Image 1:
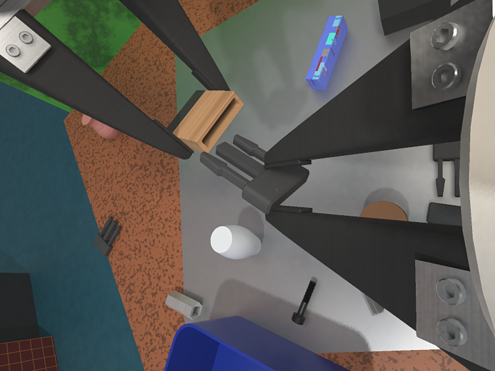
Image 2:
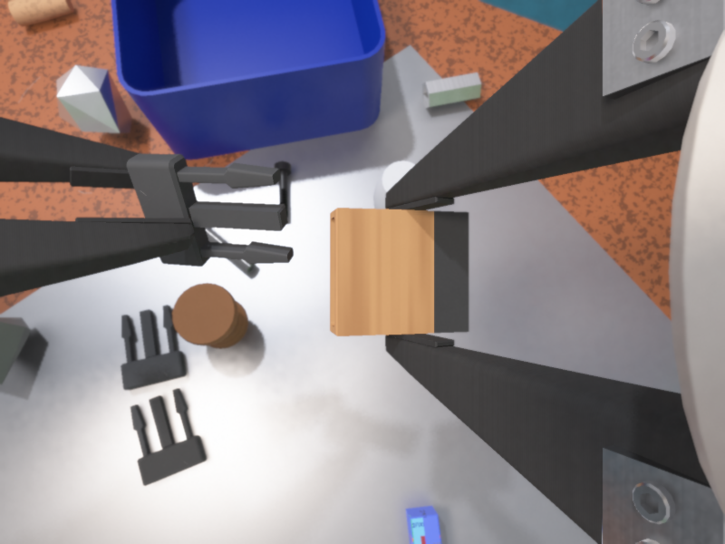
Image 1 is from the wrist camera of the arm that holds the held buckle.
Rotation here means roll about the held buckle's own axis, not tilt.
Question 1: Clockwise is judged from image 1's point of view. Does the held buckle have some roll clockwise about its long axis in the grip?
no
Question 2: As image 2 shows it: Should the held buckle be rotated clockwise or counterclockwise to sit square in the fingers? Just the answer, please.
counterclockwise
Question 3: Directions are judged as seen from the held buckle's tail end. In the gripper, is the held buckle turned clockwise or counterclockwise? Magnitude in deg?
30° counterclockwise
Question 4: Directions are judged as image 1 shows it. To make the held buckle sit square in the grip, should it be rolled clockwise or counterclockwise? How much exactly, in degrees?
30° clockwise
